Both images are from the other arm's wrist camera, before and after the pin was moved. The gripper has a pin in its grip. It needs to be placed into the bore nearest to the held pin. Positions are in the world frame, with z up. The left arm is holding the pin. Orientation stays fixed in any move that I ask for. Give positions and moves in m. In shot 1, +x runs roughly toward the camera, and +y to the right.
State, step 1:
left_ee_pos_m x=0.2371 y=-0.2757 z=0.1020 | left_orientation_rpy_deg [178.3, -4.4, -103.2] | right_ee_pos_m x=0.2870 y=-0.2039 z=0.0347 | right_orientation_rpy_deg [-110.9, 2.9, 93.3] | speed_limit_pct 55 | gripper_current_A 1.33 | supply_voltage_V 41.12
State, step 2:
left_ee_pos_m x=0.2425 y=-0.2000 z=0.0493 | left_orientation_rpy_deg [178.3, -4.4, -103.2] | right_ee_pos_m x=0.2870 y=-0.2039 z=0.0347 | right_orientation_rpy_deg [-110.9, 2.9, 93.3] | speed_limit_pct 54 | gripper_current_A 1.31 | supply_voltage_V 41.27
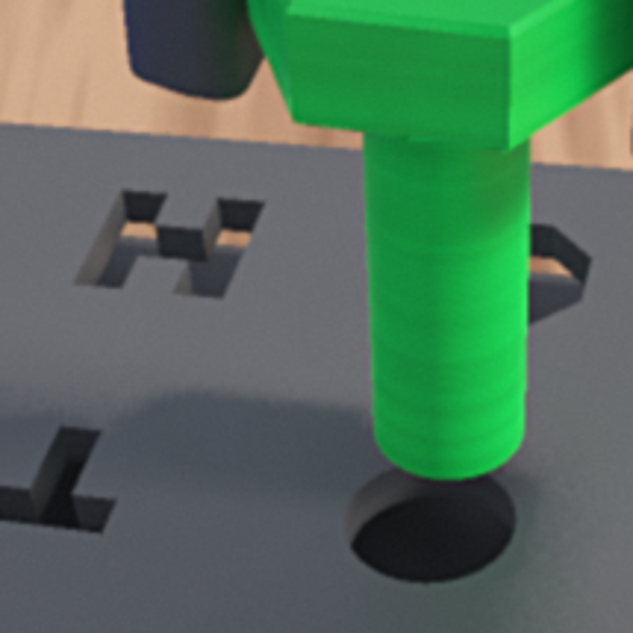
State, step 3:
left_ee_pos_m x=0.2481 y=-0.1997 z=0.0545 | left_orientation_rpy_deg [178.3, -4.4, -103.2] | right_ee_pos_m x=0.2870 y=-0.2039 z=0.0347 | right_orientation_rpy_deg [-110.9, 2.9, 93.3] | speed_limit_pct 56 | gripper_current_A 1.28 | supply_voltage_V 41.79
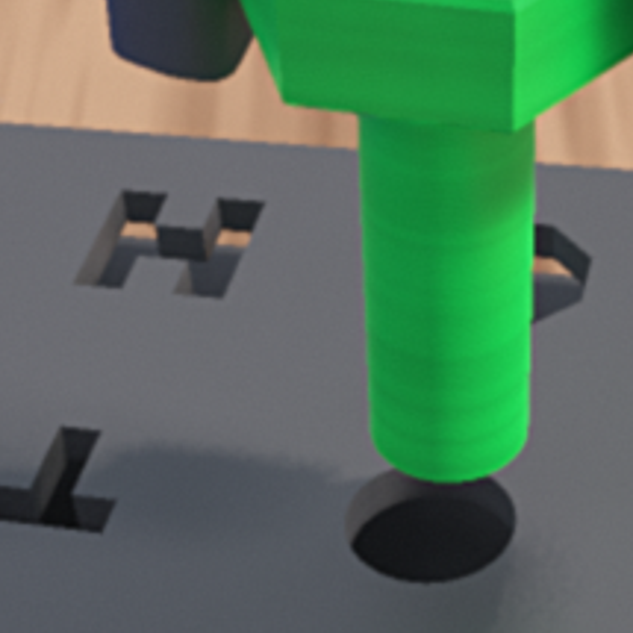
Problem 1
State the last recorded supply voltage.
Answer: 41.79 V
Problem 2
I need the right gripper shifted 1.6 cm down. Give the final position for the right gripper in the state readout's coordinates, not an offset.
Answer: x=0.2870 y=-0.2039 z=0.0187
